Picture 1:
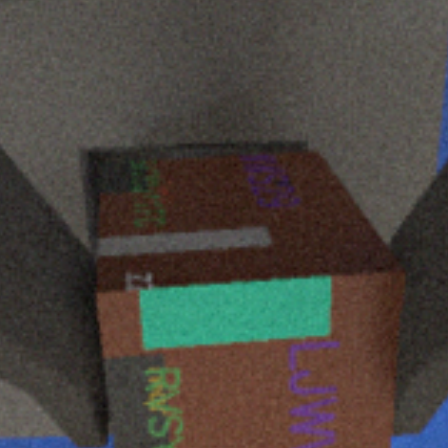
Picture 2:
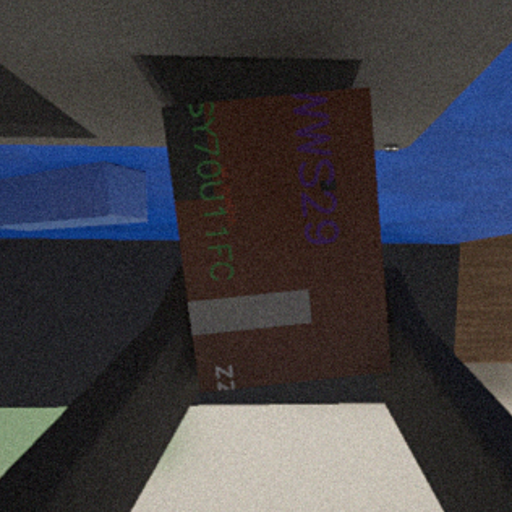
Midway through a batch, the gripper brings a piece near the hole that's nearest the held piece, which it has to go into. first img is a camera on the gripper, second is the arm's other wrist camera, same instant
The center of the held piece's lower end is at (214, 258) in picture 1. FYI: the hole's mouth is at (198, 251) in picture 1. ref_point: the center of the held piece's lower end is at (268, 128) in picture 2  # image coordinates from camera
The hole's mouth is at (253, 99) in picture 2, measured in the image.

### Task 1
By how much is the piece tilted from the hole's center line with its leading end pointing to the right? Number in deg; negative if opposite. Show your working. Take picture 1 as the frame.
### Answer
Leading end at (214, 258)
30 mm back along its center line: (236, 341)
If it were straight, that would be at (212, 342)
The difference has a component of 23.4 px to the right
At about 7.07 px/mm, that's 23.4 / 7.07 = 3.3 mm
Its back end leans asin(3.3 / 30) = 6° that way, so its leading end points to the left
So: -6

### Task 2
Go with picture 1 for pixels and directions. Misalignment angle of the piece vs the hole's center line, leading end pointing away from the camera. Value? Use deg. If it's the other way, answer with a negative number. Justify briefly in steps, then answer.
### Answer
If it were straight, the piece would be seen about 23° from end-on
It's seen about 23° from end-on
Its back end leans 23 - 23 = 0°
So: 0

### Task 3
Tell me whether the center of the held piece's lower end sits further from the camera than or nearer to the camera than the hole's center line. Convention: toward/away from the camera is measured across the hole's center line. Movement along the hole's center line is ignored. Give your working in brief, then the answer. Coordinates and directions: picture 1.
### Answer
Picture 1: leading end at (214, 258), hole at (198, 251)
Picture 2: leading end at (268, 128), hole at (253, 99)
Let g be the gap along the axis, d the offset away from picture 1's camera, and s the offset to the right in picture 1
s ≈ 3.0 mm
In picture 1 it looks 1.0 mm out along the axis: 0.38 g + 0.93 d - 0.02 s = 1.0
In picture 2 it looks 5.1 mm out along the axis: 0.95 g + 0.32 d + 0.01 s = 5.1
Solving: g = 5.7 mm, d = -1.2 mm
So: nearer
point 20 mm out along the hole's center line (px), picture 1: (194, 300)
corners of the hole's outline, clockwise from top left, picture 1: (84, 153), (301, 146), (298, 339), (106, 345)
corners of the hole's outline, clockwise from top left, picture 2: (136, 57), (355, 62), (333, 127), (181, 125)
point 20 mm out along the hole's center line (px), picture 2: (253, 201)
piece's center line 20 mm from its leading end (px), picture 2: (279, 229)
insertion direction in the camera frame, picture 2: [0.01, -0.99, -0.15]
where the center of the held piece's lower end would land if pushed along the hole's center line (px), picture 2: (268, 97)
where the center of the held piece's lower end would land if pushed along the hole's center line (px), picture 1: (215, 246)

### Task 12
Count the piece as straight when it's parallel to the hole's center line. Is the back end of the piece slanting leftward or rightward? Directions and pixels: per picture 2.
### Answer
It slants rightward.

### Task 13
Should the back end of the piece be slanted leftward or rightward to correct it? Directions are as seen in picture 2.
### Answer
It should be slanted leftward.
